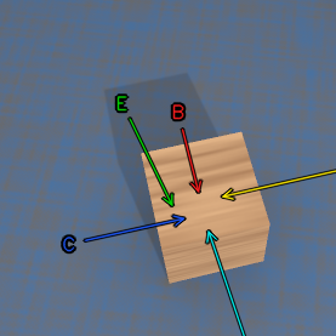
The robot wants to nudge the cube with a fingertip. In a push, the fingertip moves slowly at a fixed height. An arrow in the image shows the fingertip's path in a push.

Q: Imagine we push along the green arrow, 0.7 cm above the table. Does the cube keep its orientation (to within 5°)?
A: No
